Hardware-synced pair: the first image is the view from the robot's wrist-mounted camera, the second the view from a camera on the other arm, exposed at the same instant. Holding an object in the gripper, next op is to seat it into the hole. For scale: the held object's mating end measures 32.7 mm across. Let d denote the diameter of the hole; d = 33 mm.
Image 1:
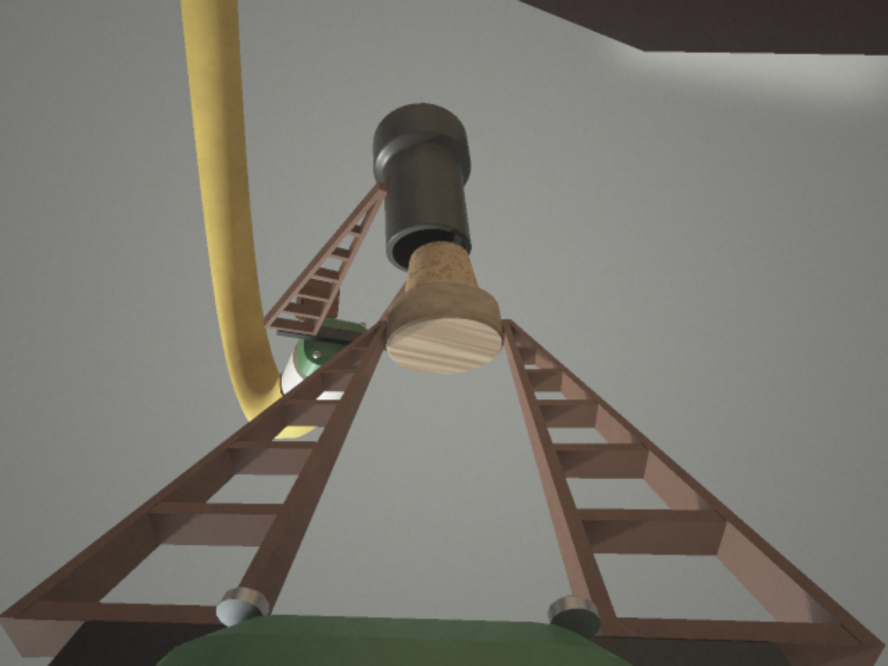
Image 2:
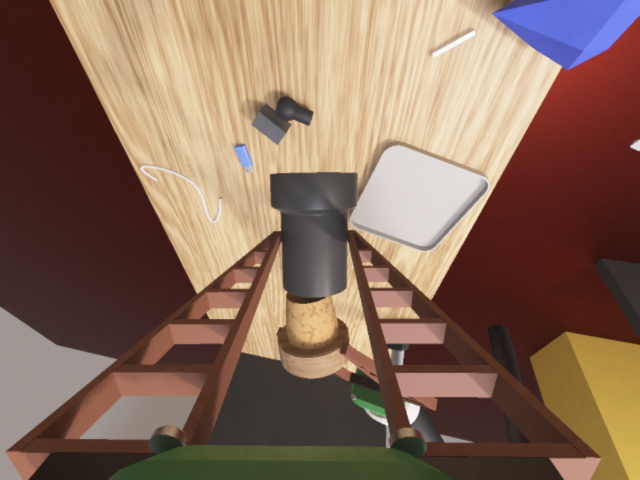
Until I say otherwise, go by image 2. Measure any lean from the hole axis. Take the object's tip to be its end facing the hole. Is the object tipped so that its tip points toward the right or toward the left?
Its tip points toward the left.
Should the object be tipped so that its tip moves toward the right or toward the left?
Its tip should move toward the right.
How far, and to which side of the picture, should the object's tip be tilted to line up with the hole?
5.4° to the right
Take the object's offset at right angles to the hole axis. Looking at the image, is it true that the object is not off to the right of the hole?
Yes
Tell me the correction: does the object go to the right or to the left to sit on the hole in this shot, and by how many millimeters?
To the right, 4.4 millimeters
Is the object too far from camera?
Yes
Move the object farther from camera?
No
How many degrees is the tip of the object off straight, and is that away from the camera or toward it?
5.6°, toward the camera
